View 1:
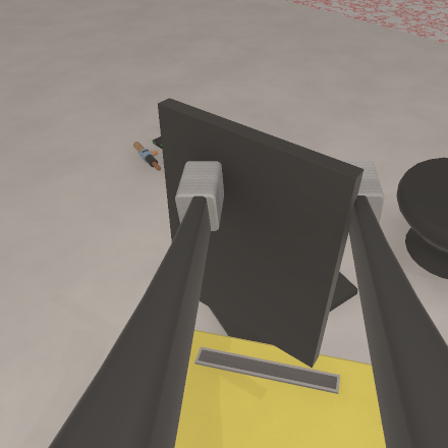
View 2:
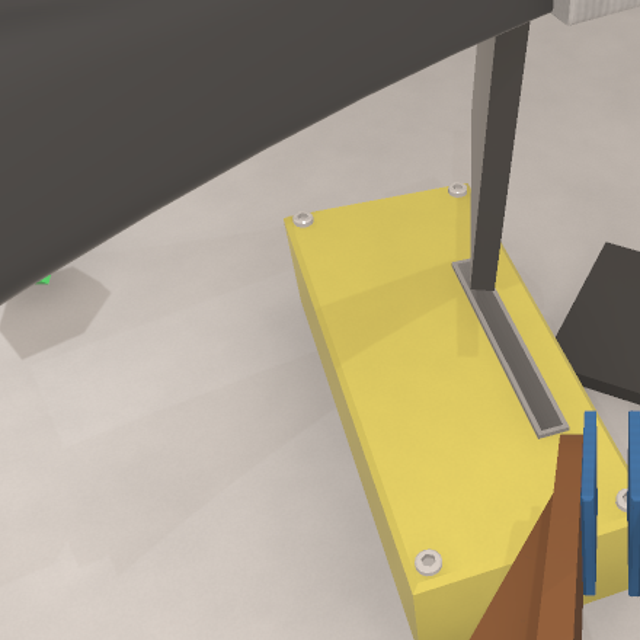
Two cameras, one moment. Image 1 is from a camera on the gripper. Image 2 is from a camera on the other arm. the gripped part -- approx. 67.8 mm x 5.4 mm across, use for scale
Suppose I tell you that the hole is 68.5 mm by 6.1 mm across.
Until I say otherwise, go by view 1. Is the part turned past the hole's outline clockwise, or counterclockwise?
clockwise
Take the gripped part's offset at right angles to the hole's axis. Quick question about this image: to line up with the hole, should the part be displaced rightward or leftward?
It should be displaced rightward.
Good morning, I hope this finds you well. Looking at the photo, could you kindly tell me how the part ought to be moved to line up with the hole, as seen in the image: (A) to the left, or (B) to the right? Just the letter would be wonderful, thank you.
B
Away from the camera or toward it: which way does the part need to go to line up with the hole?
away
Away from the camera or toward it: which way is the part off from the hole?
toward
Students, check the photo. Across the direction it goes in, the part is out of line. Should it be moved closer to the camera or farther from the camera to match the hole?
Farther
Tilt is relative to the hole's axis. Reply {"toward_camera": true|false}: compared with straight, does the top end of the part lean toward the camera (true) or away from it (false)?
{"toward_camera": false}
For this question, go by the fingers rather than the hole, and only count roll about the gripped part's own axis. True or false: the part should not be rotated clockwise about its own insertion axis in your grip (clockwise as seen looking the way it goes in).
True
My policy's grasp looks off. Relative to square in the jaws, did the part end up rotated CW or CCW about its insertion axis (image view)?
CW
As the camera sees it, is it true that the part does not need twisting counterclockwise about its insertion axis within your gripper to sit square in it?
No
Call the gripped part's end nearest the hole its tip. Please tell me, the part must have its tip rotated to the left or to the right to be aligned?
To the right.
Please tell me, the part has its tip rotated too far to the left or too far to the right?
Too far to the left.
